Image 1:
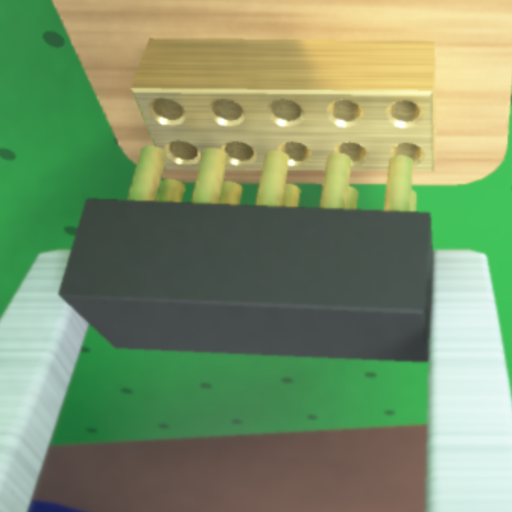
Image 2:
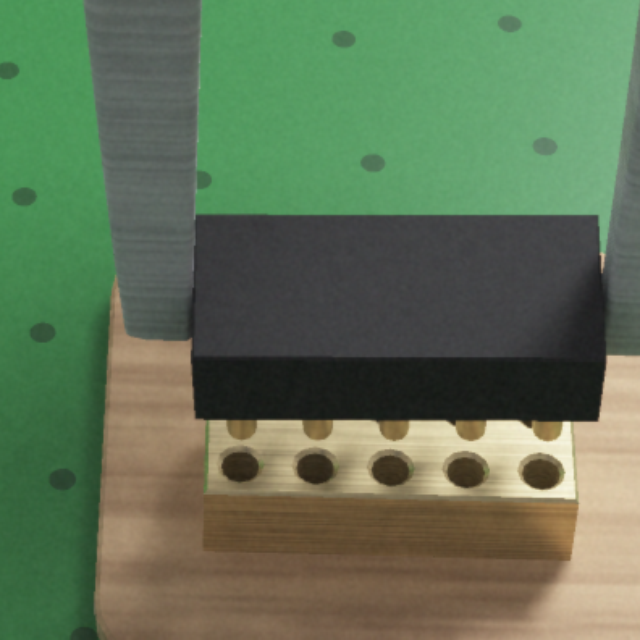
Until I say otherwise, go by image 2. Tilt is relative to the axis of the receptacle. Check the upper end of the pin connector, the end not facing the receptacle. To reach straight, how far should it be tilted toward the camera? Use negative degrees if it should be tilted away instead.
-10°
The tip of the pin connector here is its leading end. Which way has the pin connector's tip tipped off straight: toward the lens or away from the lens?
Away from the lens, by 10°.
